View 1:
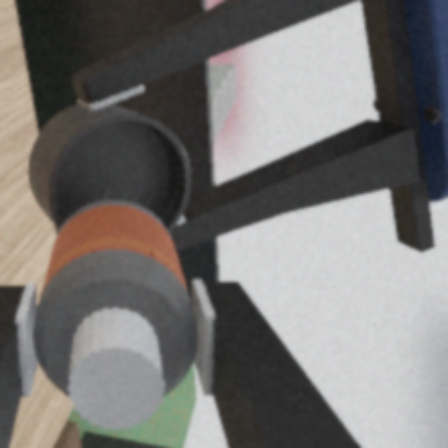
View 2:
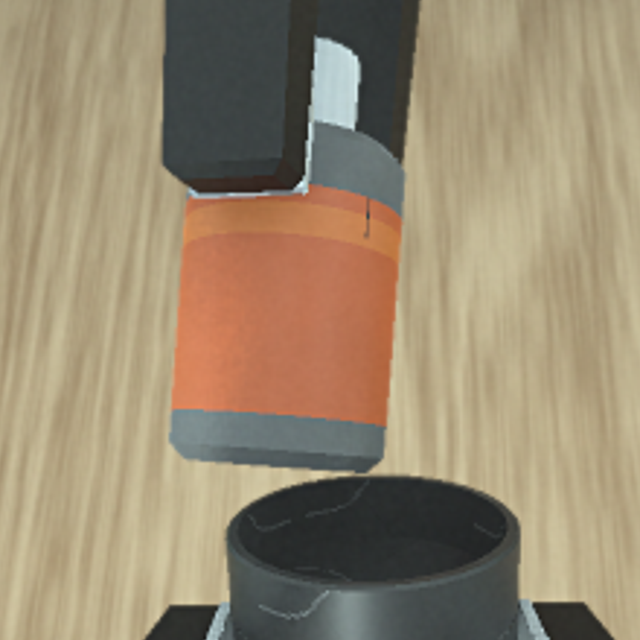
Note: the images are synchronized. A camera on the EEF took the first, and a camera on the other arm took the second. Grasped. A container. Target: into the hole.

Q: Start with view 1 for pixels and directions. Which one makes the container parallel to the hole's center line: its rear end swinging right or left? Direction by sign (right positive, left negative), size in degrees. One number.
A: 19

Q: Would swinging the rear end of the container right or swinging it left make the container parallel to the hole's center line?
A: right

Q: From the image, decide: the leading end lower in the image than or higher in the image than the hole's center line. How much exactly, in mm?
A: lower, 14.3 mm

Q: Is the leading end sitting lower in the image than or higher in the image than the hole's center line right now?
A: lower

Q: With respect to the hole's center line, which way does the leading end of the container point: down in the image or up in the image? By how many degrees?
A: 0°

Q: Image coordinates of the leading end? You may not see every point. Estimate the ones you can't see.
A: (113, 255)

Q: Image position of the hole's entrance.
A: (122, 189)

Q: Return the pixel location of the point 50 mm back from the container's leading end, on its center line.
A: (115, 381)

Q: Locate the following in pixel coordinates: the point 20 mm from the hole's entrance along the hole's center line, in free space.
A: (157, 213)

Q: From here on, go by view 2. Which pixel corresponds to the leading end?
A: (276, 465)

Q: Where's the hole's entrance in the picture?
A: (371, 521)

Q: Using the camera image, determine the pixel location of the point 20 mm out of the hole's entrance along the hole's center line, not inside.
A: (366, 357)

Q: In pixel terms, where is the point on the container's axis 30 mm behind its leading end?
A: (293, 234)

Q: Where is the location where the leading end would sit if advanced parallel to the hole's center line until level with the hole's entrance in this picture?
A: (278, 499)

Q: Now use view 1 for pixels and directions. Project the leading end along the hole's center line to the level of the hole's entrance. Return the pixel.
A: (106, 248)

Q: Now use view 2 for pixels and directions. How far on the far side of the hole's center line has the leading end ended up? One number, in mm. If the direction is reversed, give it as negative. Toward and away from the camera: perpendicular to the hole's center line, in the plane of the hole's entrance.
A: 9.2

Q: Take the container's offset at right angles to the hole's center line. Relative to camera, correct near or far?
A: Near
